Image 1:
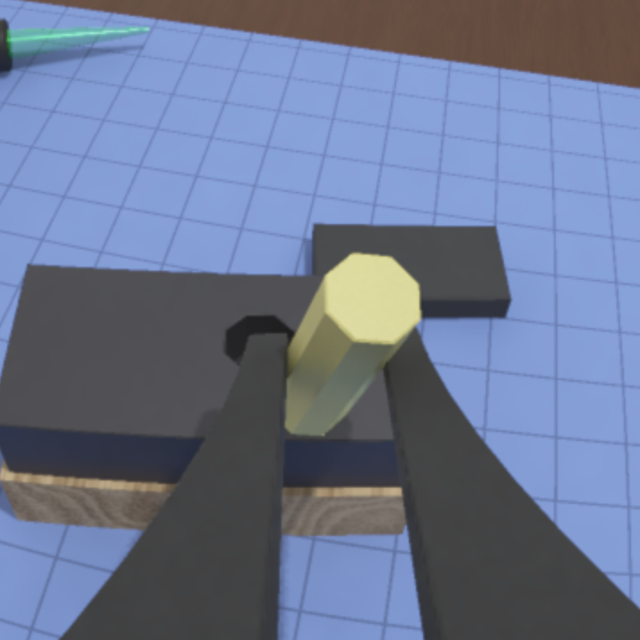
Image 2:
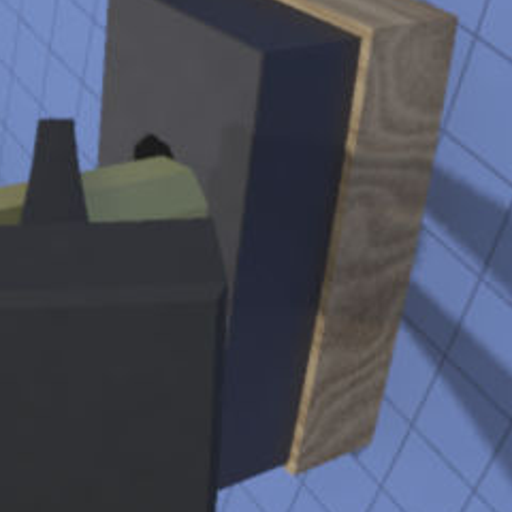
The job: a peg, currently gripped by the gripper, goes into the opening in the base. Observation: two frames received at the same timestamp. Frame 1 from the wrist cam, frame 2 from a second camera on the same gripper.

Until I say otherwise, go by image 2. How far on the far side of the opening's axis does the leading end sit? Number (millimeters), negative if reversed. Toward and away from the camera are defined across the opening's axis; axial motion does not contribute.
-24.7
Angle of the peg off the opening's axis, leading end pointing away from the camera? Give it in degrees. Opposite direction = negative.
17
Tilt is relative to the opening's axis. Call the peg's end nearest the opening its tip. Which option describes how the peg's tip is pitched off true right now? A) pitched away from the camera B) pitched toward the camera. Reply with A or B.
A
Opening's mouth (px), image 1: (260, 341)
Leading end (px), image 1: (307, 400)
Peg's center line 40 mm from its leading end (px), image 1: (360, 317)
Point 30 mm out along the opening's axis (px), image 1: (261, 246)
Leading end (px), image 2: (169, 205)
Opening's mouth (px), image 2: (154, 178)
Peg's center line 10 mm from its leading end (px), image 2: (124, 216)
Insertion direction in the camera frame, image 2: [0.87, -0.14, 0.47]
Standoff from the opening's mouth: 13.9 mm
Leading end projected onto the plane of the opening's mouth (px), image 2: (244, 188)
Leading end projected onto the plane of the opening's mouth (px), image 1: (303, 438)
